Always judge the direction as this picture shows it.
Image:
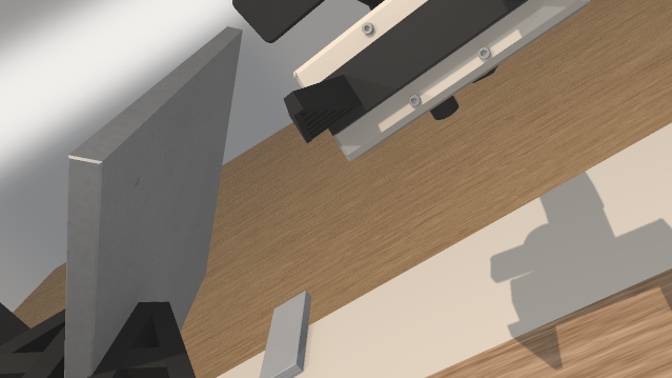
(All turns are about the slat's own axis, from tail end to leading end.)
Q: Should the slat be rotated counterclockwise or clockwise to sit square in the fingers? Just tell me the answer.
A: counterclockwise
